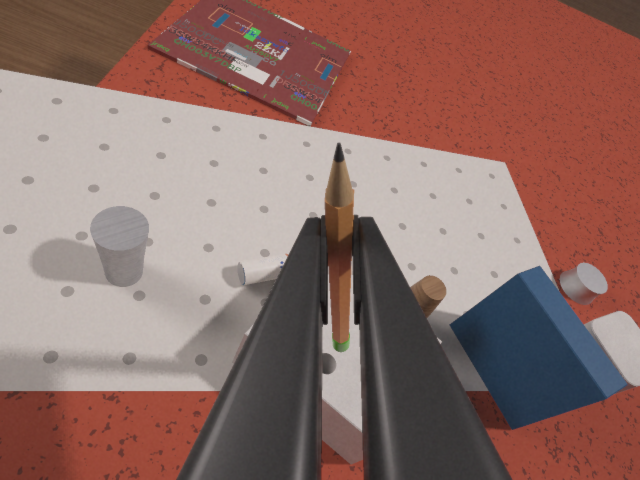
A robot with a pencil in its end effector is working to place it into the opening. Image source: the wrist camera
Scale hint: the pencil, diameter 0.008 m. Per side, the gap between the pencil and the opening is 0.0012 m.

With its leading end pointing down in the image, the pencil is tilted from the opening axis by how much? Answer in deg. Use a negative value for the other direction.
-4

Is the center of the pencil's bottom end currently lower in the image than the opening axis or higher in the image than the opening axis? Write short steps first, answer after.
Leading end at (341, 344), opening at (326, 363)
Gap along the axis ≈ 10.4 mm
Pushed straight in, it lands at (333, 352)
Its miss has a component of 12.2 px up in the image
Scale that way ≈ 2.04 px/mm
Offset = 12.2 / 2.04 = 6.0 mm
So: higher

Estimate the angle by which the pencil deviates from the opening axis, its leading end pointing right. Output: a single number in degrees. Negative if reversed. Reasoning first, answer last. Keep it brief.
Leading end at (341, 344)
50 mm back along its center line: (340, 302)
If it were straight, that would be at (386, 296)
The difference has a component of 43.5 px left
At about 2.53 px/mm, that's 43.5 / 2.53 = 17.2 mm
Its rear end leans asin(17.2 / 50) = 20° that way, so its leading end points right
So: 20

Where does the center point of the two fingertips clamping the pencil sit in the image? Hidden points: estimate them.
(339, 230)

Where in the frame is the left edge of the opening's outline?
(315, 362)

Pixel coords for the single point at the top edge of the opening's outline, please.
(326, 352)
